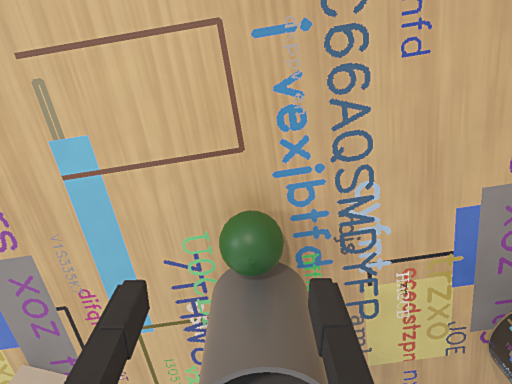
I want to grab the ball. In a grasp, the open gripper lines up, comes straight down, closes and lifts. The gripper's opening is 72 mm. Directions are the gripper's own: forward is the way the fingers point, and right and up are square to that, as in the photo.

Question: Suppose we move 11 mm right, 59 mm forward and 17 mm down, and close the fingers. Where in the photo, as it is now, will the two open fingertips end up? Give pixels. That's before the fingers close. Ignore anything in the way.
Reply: (194, 255) and (310, 254)

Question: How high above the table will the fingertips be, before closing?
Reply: 37 mm

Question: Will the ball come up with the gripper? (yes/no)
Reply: no

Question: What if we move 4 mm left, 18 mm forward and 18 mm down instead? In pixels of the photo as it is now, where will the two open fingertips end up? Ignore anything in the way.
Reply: (153, 301) and (293, 299)

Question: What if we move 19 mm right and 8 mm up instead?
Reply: (188, 279) and (351, 277)

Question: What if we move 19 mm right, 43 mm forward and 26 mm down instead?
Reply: (205, 284) and (327, 282)

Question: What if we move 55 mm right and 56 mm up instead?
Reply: (273, 175) and (454, 174)

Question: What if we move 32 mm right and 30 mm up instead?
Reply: (217, 235) and (387, 234)

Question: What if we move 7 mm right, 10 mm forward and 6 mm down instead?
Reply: (169, 291) and (318, 290)
